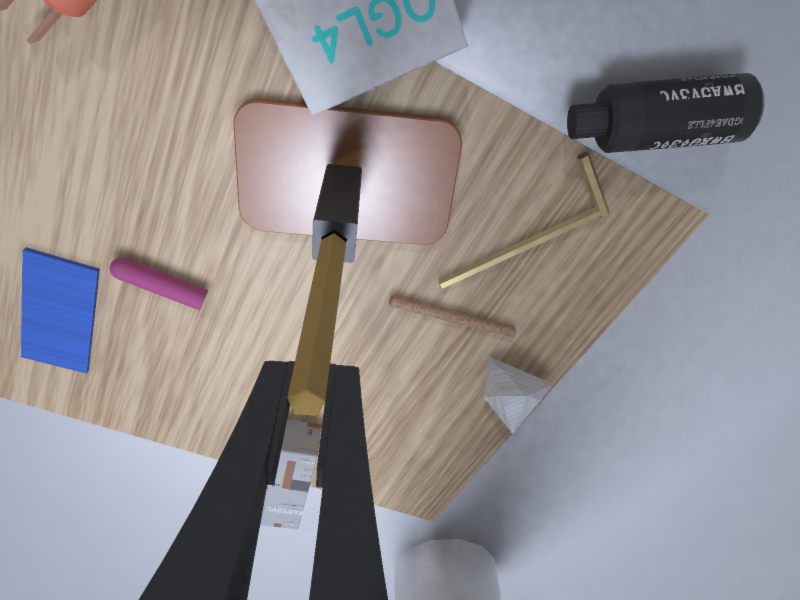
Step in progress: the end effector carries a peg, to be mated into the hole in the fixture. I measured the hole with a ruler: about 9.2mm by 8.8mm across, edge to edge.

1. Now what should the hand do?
It's lined up and straight, so guide it straight in.
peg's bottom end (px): (333, 244)
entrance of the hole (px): (334, 242)
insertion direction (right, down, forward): [-0.03, -0.56, 0.83]
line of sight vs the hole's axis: 29°
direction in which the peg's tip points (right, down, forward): [-0.02, -0.56, 0.83]
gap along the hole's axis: 2.0 mm
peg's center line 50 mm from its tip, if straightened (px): (319, 334)
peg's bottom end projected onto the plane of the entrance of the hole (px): (334, 242)
